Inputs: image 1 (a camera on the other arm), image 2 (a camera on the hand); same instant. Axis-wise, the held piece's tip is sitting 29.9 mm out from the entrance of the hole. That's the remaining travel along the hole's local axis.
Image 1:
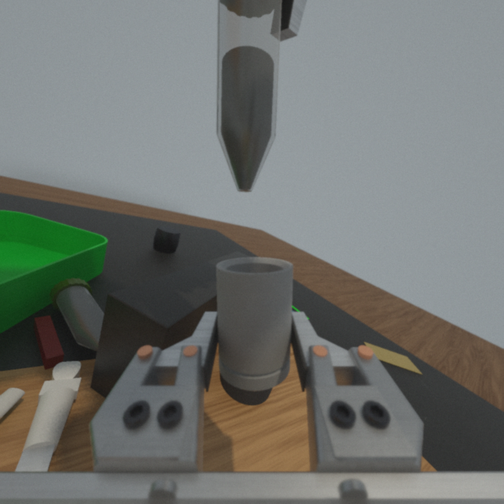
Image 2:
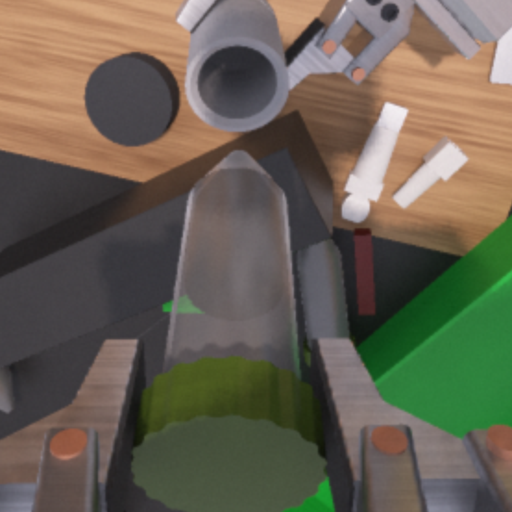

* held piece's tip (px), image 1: (244, 191)
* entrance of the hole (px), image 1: (254, 264)
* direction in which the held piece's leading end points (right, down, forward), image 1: [-0.03, 0.99, 0.14]
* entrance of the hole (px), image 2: (237, 86)
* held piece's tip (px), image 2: (239, 159)
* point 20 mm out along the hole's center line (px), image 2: (238, 119)
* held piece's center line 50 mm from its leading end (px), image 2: (234, 299)
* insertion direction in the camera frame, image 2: [-0.02, -0.59, 0.81]
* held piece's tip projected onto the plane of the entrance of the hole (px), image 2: (236, 105)
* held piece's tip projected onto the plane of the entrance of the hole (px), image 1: (245, 261)

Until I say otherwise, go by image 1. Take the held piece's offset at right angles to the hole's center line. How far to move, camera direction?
4.8 mm toward the camera.

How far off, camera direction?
4.8 mm too far from the camera.

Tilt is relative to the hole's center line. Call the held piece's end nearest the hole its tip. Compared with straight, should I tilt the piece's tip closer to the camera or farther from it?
Farther from the camera.

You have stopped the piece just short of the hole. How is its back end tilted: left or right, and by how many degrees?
Right, 1.9°

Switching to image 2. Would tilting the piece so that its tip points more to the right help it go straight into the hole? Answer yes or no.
no
